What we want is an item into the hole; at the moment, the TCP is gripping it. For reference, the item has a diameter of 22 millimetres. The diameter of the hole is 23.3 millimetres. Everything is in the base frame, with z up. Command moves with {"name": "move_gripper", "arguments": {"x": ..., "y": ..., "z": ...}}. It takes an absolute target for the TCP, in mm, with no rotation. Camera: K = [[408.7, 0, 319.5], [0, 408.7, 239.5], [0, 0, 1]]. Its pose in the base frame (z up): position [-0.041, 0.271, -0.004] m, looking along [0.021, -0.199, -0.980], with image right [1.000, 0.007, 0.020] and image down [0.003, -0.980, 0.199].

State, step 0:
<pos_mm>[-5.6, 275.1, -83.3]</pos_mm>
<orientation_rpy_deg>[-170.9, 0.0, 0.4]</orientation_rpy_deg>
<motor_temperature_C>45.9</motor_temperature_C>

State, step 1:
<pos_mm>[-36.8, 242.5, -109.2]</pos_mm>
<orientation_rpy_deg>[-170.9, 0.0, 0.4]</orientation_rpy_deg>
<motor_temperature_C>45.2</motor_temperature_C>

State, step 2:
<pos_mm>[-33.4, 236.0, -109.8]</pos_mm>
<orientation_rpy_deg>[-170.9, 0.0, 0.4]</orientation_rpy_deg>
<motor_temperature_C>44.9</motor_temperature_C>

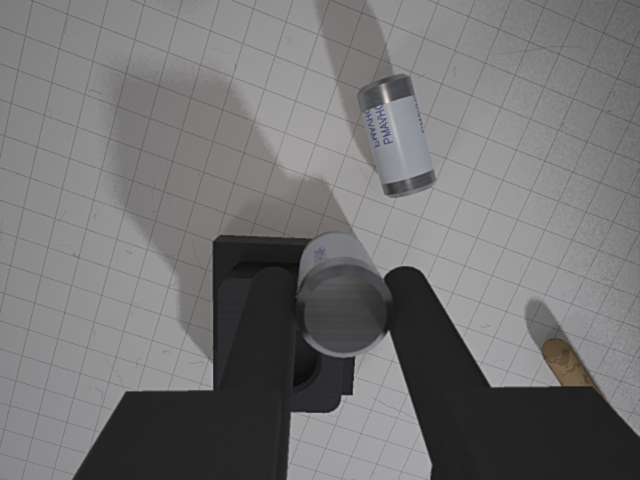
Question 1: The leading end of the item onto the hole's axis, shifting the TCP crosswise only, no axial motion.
{"name": "move_gripper", "arguments": {"x": -50.2, "y": 194.5, "z": -109.8}}

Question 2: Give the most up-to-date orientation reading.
[-170.9, 0.0, 0.4]

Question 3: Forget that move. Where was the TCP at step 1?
[-36.8, 242.5, -109.2]
